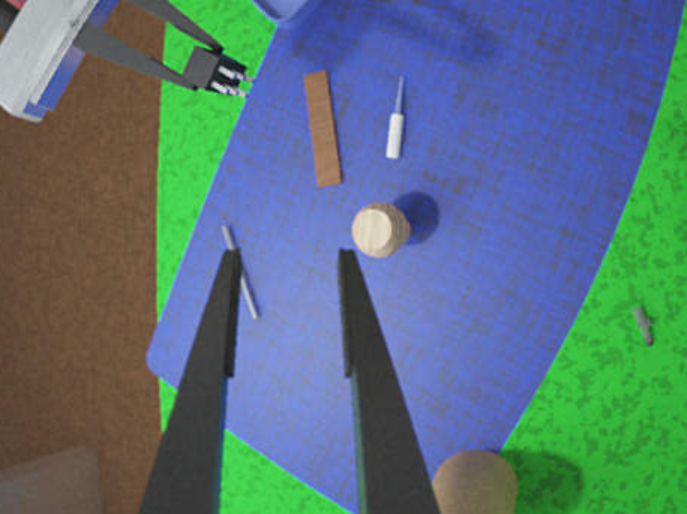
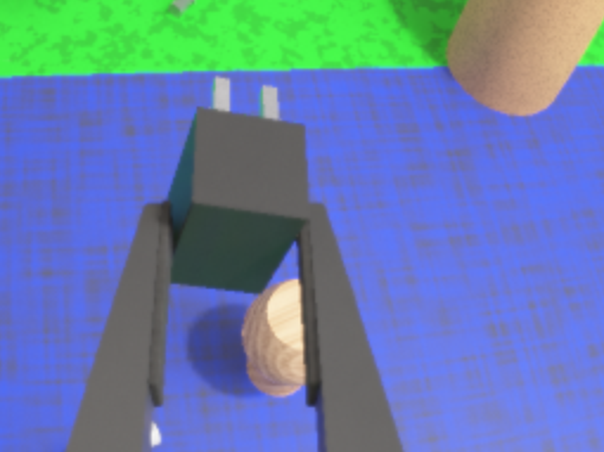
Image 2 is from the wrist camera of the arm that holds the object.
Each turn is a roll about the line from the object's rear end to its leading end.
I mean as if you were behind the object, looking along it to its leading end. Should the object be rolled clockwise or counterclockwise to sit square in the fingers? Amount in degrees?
counterclockwise, 14 degrees

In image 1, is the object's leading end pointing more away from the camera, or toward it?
toward

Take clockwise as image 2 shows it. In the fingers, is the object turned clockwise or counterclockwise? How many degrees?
clockwise, 14 degrees

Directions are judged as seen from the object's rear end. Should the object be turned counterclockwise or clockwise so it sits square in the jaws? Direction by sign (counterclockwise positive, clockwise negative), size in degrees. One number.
14
